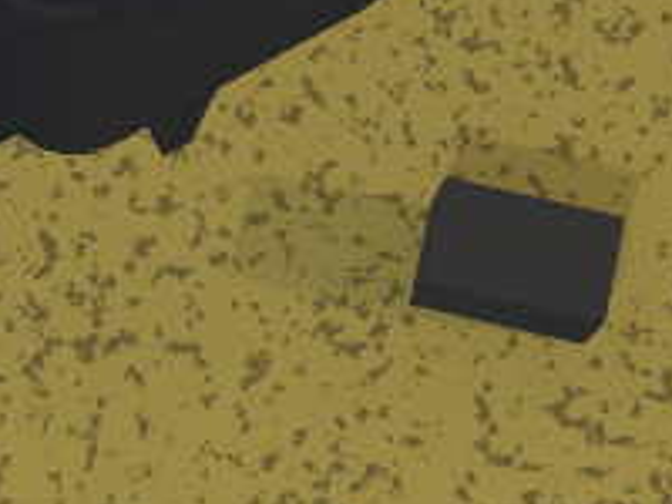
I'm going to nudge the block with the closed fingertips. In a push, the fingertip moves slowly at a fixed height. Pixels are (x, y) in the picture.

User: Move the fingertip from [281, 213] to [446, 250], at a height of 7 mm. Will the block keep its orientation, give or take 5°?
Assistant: Yes
